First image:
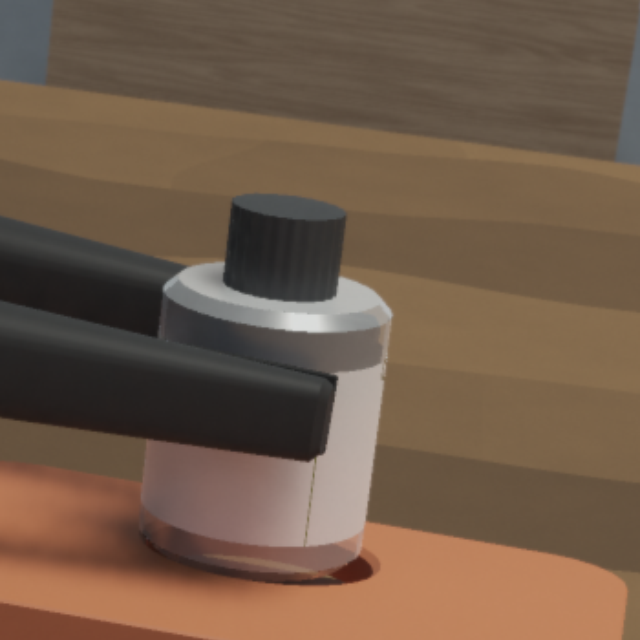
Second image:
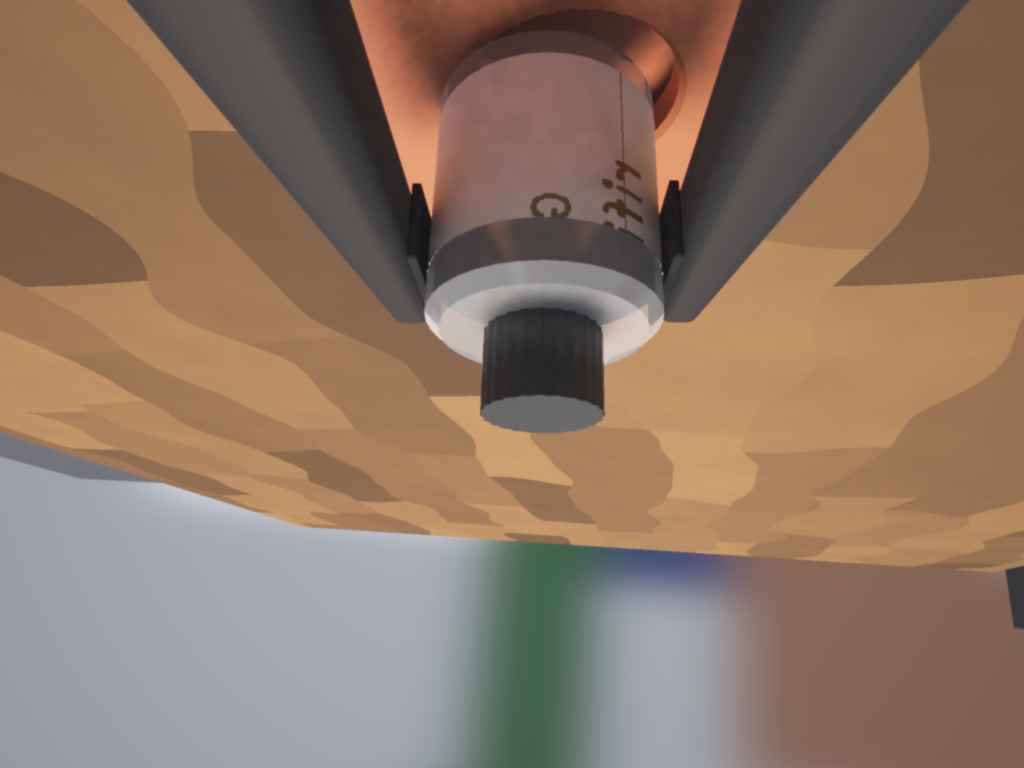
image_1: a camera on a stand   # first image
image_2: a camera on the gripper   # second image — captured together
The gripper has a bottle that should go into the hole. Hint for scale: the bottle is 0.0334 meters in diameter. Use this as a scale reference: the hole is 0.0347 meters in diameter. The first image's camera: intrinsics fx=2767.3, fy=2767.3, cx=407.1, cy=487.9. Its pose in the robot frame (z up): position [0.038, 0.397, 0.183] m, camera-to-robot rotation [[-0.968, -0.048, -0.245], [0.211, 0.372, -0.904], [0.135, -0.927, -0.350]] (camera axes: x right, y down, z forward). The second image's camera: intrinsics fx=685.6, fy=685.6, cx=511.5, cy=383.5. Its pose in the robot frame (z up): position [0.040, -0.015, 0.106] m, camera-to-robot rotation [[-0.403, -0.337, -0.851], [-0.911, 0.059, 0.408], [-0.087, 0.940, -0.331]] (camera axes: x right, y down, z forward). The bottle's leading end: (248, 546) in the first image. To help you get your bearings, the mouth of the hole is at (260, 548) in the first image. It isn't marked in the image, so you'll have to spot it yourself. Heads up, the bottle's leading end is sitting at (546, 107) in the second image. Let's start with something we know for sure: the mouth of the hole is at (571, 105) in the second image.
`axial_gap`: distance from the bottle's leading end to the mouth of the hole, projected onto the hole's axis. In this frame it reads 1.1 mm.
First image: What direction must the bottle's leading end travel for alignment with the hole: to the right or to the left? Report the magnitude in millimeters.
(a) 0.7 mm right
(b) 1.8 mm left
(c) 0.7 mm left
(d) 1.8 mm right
d

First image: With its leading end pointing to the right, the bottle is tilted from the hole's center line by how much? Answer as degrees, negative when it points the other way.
1

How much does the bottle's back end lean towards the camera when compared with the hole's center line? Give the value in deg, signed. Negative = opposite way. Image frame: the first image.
4

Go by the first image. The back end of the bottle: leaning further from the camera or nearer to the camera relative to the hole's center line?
Nearer

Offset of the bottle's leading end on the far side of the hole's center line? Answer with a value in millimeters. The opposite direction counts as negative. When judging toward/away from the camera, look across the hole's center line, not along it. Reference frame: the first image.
-3.9

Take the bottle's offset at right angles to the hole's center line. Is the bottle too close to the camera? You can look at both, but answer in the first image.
Yes.
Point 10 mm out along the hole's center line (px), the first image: (269, 485)
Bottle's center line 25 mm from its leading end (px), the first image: (268, 386)
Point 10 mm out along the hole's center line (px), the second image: (575, 156)
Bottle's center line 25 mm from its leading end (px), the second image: (544, 241)
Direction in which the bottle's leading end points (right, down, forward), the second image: [0.03, -0.94, 0.35]
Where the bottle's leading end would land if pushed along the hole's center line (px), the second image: (545, 101)
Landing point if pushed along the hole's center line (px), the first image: (247, 554)

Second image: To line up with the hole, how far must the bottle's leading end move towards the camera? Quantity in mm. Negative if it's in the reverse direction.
-1.5
